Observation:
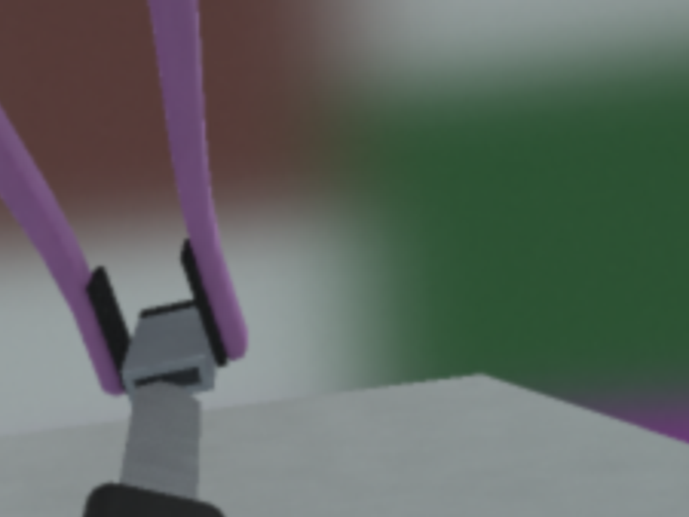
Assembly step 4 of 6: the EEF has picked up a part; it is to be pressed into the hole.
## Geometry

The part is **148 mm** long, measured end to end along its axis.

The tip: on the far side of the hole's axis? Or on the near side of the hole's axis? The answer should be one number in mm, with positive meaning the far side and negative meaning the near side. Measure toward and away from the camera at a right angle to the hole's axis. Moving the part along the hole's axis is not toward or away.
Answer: -1.5

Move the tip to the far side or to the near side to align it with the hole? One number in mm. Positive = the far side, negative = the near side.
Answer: 1.5

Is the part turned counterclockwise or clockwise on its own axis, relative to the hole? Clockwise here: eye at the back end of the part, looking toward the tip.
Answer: Clockwise

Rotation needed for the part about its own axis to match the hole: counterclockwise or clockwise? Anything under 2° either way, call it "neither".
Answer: Counterclockwise

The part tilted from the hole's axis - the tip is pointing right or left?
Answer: Left

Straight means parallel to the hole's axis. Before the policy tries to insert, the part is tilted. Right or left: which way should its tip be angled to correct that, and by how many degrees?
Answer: Right, 2 degrees
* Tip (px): [168, 386]
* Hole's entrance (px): [167, 381]
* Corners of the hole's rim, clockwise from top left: [133, 379], [197, 366], [202, 383], [137, 396]
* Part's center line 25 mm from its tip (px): [163, 436]
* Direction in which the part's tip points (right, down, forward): [-0.03, -0.44, 0.90]
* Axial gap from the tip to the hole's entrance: 7.1 mm
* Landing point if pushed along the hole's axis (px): [171, 374]
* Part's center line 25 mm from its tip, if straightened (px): [158, 435]
